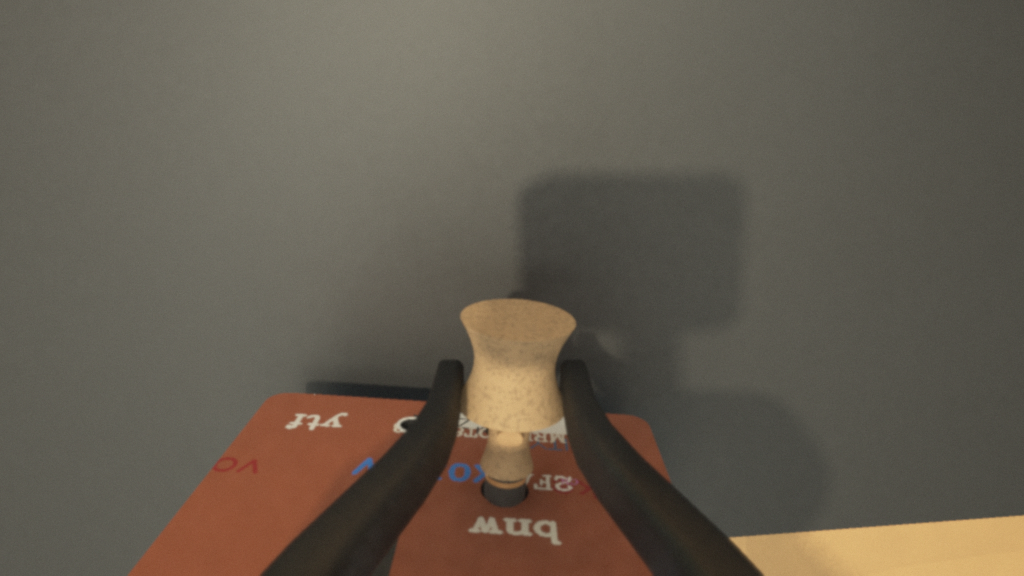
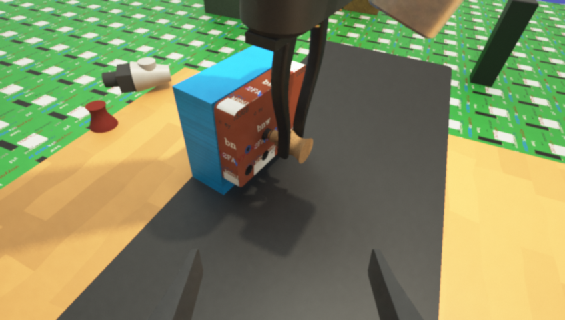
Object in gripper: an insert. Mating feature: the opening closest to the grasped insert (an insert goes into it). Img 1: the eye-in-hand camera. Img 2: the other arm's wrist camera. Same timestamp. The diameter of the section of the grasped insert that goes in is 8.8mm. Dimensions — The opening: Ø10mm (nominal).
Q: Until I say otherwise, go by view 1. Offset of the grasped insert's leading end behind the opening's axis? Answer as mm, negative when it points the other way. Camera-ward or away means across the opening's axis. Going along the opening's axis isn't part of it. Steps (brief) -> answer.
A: View 1: tip at (504,495), opening at (504,489)
View 2: tip at (265,132), opening at (265,134)
Let g be the gap along the axis, d the offset away from view 1's camera, and s the offset to the right in view 1
s ≈ 0.0 mm
In view 1 it looks -1.1 mm out along the axis: 0.81 g + 0.59 d = -1.1
In view 2 it looks -2.0 mm across the axis (down is positive): 0.74 d + 0.67 s = -2.0
Solving: g = 0.6 mm, d = -2.7 mm
Answer: -2.7

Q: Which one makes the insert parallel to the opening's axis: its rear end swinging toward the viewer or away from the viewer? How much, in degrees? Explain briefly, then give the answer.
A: If it were straight, the insert would be seen about 53° from end-on
It's seen about 53° from end-on
Its rear end leans 53 - 53 = 0°
Answer: 0°

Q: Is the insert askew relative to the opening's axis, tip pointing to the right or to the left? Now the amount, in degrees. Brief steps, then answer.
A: Tip at (504,495)
30 mm back along its center line: (514,368)
If it were straight, that would be at (514,368)
The difference has a component of 0.0 px to the right
At about 5.01 px/mm, that's 0.0 / 5.01 = 0.0 mm
Its rear end leans asin(0.0 / 30) = 0° that way
Answer: 0°
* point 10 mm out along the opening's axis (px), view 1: (507,450)
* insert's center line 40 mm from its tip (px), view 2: (305,150)
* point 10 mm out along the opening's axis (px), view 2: (274,139)
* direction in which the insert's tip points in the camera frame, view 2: [-0.83, -0.40, 0.38]
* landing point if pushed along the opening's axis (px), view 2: (265,132)
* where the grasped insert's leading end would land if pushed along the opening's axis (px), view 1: (504,497)

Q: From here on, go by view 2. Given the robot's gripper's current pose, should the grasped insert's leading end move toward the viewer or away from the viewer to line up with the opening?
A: away

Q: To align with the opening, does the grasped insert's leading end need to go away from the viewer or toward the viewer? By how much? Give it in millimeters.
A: away, 1.9 mm
